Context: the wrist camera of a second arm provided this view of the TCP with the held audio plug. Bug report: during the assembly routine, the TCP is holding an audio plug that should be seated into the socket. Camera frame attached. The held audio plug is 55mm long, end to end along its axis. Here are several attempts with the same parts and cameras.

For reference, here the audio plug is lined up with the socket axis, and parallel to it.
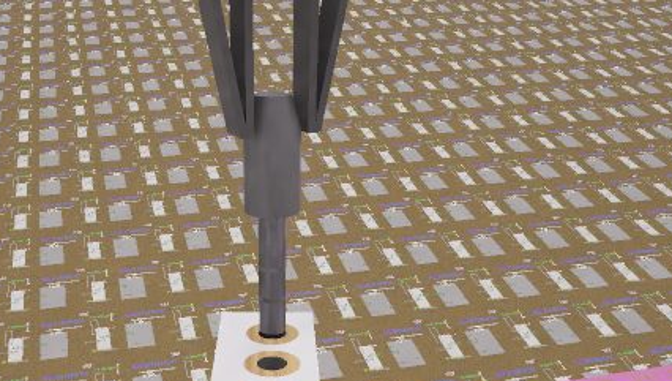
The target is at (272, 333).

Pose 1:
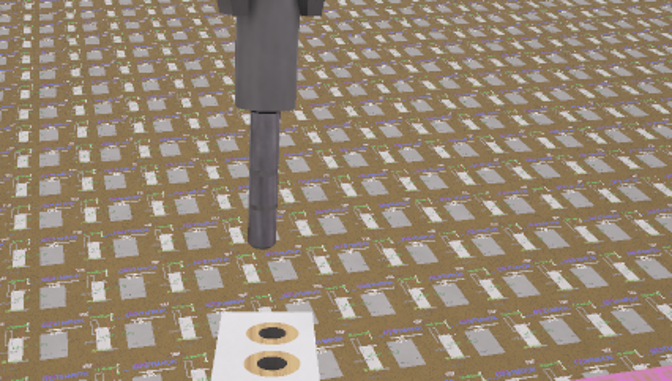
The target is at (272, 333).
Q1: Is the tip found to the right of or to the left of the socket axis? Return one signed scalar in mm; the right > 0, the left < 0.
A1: -2.4
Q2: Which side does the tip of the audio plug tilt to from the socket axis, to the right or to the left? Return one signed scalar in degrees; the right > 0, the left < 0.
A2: -2
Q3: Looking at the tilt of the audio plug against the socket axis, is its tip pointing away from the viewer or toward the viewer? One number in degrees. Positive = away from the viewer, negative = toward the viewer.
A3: 1
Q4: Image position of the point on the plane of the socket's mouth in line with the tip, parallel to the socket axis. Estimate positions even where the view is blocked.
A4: (262, 337)
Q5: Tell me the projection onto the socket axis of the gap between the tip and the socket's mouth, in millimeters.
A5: 22.7 mm

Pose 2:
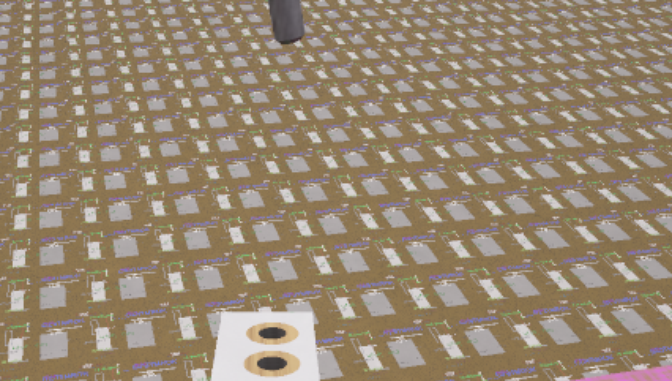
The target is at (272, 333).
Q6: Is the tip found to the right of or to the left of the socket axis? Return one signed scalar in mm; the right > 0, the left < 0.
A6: 3.8
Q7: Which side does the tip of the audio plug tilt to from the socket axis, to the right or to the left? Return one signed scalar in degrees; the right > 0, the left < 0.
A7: 11
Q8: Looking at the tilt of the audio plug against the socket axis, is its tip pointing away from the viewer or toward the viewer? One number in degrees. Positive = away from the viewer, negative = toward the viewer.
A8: 10
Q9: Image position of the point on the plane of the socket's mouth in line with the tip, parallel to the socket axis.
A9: (288, 330)
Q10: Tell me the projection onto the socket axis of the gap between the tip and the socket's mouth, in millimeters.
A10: 64.7 mm

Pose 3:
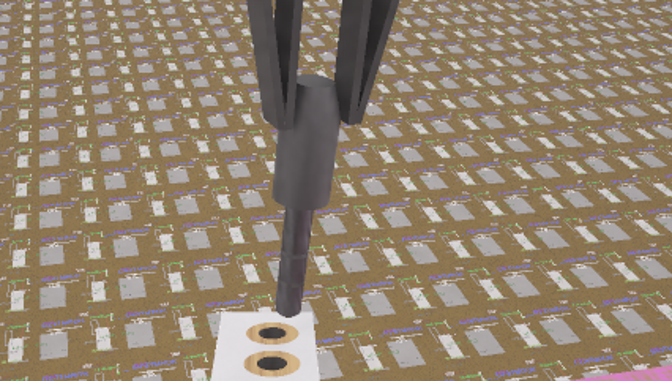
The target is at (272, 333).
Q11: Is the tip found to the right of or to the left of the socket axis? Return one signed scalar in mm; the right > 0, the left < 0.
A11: 3.7
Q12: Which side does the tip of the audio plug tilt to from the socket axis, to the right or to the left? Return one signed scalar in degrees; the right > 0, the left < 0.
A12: -5
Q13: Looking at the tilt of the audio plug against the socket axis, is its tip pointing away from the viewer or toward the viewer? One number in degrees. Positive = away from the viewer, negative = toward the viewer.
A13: 11
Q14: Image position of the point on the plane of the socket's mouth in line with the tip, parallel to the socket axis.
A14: (287, 330)
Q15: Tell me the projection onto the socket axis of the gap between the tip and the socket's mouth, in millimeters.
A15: 4.8 mm

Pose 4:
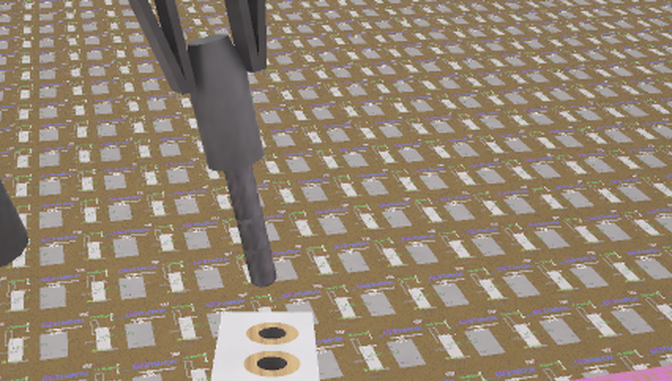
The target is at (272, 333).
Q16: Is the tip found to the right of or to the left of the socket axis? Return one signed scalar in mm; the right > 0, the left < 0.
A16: -1.7
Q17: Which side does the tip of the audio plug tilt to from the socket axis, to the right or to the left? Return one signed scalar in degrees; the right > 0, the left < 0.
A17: 12
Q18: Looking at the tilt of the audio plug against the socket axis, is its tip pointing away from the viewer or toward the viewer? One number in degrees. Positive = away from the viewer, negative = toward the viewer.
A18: 6
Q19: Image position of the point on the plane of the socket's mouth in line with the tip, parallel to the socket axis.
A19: (265, 328)
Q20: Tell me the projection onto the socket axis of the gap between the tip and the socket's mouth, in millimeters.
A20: 12.0 mm

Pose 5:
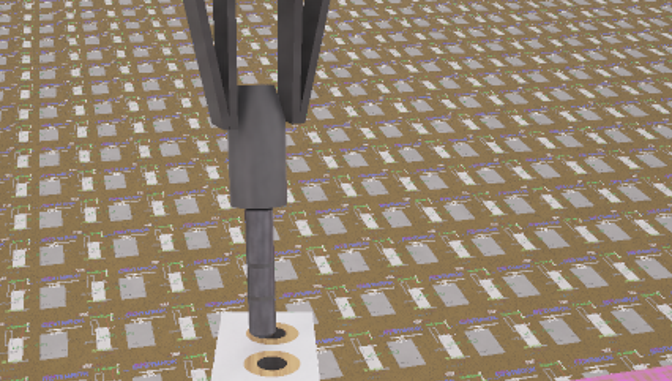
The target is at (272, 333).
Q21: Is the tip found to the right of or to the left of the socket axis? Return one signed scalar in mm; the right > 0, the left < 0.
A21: -2.3
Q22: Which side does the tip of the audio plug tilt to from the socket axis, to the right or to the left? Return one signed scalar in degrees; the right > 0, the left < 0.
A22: 1
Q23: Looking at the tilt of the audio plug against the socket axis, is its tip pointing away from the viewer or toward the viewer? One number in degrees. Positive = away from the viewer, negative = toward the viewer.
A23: -8
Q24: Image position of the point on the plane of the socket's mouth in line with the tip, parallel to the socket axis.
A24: (262, 343)
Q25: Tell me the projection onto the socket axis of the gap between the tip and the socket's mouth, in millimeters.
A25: 2.2 mm

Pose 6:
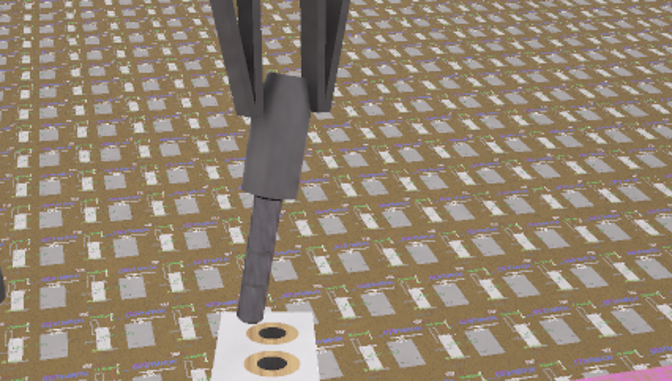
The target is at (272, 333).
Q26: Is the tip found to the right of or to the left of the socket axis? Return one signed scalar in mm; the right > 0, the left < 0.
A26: -5.5
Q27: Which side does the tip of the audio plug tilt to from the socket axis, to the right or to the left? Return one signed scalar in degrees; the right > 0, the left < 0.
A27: -9
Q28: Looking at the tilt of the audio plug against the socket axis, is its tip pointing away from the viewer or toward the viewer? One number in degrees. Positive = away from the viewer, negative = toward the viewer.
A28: -5
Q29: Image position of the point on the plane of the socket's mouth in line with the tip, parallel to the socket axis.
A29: (249, 338)
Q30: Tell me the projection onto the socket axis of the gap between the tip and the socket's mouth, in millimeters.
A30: 4.6 mm

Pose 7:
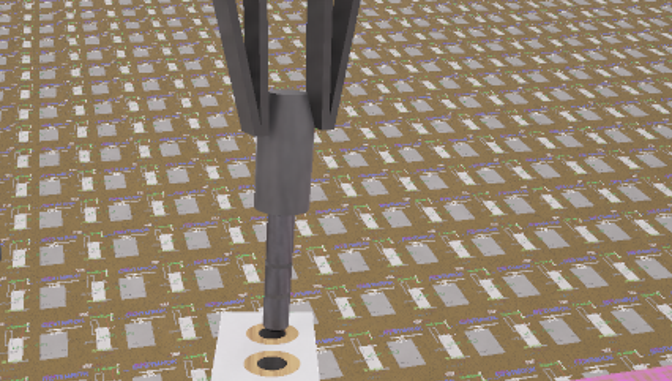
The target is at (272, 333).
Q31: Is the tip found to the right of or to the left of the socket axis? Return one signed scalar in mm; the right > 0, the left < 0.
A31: 0.7
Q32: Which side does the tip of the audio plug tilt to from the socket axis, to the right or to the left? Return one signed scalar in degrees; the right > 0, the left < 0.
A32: -3
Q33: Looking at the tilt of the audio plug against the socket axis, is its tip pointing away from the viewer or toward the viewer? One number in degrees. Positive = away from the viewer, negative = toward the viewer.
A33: 1
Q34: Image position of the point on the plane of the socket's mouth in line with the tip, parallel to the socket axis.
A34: (275, 329)
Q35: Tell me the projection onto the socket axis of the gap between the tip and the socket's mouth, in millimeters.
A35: 0.4 mm
